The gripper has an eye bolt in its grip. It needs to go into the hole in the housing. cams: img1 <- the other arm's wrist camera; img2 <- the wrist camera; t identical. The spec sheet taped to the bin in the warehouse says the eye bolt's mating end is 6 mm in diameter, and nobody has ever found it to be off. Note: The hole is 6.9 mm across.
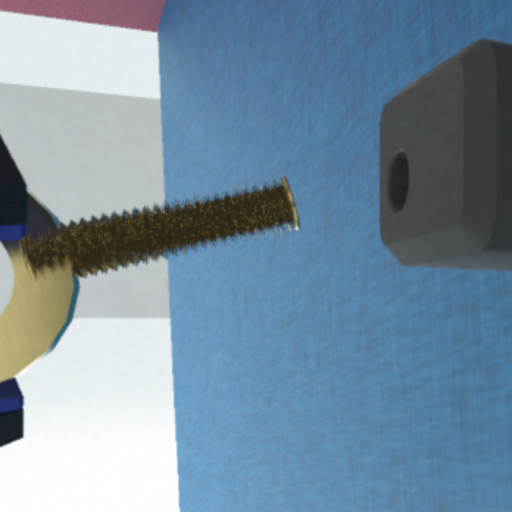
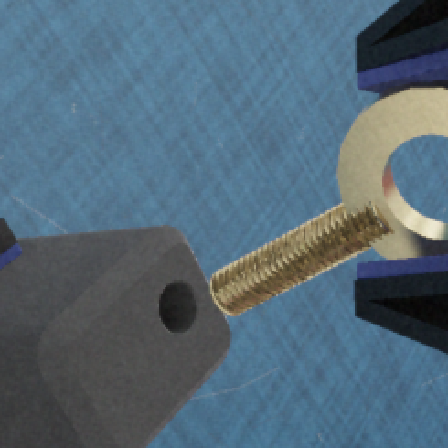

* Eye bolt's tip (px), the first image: (293, 202)
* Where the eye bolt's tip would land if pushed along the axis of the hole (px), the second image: (151, 297)
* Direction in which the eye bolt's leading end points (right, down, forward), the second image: [-0.78, 0.33, 0.53]
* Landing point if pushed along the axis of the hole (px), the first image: (407, 211)
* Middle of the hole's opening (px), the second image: (179, 307)
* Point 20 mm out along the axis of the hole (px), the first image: (212, 163)
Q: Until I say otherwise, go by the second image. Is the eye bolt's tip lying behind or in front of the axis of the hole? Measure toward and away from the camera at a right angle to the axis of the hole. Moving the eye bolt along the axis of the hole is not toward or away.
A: In front
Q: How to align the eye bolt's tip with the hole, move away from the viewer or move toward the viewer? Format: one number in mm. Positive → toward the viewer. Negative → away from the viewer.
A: -5
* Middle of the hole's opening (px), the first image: (397, 181)
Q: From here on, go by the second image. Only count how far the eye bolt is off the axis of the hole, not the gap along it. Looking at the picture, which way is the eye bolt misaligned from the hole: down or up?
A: Up
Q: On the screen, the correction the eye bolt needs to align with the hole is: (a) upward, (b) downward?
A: (b) downward
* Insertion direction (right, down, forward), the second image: [-0.83, -0.01, 0.56]
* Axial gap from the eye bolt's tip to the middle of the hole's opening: 13 mm
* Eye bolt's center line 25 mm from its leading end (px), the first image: (31, 259)
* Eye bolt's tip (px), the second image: (225, 294)
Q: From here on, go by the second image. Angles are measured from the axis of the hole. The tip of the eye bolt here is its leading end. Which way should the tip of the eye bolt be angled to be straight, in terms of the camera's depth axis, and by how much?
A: Away from the camera, 2°
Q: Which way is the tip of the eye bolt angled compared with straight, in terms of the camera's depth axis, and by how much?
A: Toward the camera, 2°
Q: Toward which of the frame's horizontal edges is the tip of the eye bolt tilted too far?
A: Toward the bottom edge
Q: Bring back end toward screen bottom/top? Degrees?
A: Toward screen bottom, 20°
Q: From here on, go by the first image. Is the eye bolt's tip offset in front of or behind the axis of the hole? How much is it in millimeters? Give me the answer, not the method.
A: In front, 4 mm
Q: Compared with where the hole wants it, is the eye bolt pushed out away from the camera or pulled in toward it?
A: Pulled in
